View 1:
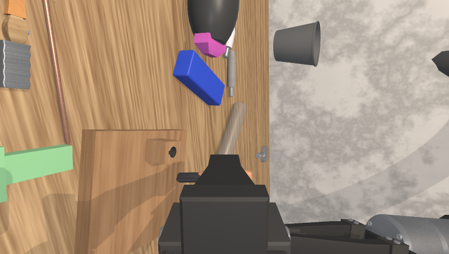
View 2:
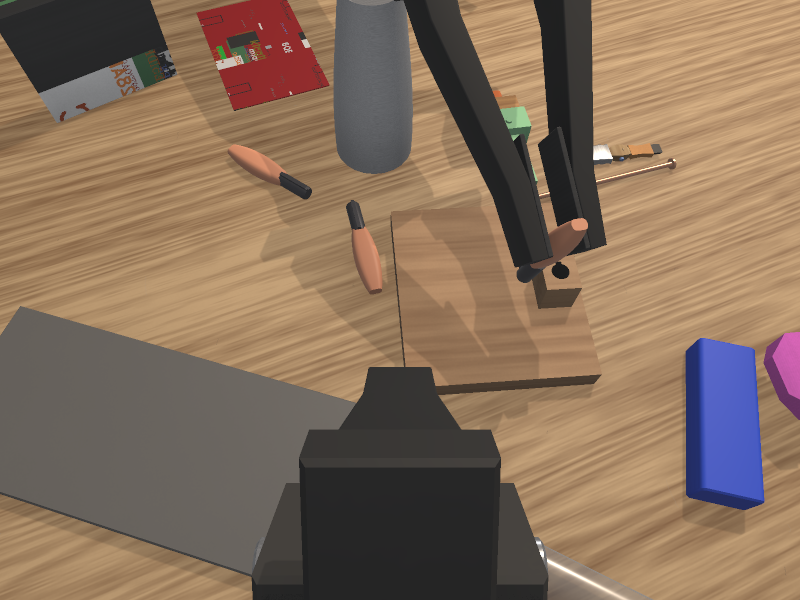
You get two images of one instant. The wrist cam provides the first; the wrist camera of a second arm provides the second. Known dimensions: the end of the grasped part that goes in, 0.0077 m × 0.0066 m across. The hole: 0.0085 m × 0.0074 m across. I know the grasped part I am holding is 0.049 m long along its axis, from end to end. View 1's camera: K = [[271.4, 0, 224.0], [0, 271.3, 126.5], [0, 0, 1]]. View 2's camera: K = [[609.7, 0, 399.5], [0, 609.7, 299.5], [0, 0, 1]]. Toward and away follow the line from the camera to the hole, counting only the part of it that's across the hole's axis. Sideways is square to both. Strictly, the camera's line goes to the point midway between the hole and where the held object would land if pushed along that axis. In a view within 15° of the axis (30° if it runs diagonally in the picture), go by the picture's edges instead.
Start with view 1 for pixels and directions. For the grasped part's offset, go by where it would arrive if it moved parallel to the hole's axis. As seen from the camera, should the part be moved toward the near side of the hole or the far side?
near
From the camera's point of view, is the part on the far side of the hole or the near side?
The far side
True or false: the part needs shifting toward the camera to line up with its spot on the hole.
True
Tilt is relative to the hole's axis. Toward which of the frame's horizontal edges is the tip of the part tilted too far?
Toward the bottom edge
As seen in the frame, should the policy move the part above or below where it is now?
Above
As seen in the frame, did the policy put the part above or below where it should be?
Below
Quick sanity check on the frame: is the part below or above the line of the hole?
Below
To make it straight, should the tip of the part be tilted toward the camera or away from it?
The tip should be tilted 9.5° away from the camera.
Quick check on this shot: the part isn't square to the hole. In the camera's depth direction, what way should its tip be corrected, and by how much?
Away from the camera, 9.5°
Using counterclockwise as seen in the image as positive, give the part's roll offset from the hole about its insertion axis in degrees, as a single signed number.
10.5
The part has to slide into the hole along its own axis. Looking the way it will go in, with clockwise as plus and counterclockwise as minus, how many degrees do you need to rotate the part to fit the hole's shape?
+10.5°
